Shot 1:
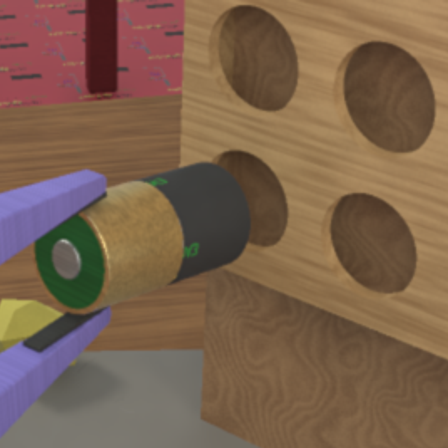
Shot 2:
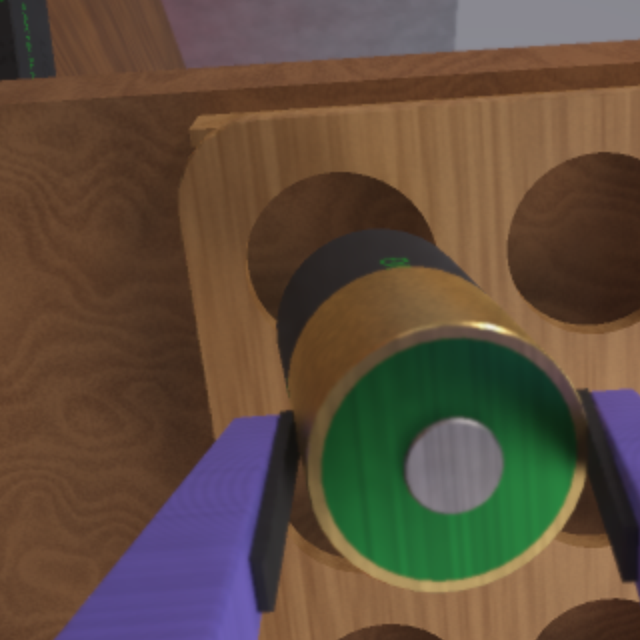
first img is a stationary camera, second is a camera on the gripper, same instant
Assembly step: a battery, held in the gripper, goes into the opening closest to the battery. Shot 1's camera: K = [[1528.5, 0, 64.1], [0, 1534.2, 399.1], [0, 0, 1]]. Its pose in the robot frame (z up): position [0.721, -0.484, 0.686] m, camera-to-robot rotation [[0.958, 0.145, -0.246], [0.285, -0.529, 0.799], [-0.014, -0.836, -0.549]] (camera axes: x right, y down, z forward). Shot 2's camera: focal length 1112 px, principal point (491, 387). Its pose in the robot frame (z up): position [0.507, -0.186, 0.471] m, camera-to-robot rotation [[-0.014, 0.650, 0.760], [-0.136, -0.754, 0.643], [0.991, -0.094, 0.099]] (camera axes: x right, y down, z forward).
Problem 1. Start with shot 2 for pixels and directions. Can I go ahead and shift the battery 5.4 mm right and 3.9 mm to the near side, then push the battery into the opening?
No. That move goes the wrong way. Tilt the battery's back end 6 degrees left and 4 degrees to the far side, pivoting on its leading end. Shift the battery 5.4 mm left and 3.9 mm to the near side. Then slide it straight in.
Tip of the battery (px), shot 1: (211, 214)
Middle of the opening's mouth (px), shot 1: (244, 201)
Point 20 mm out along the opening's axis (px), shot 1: (205, 222)
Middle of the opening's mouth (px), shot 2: (342, 267)
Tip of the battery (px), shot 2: (378, 328)
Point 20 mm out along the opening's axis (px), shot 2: (343, 302)
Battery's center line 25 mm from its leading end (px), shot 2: (402, 372)
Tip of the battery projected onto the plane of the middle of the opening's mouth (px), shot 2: (373, 286)
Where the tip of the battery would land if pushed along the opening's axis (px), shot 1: (255, 190)
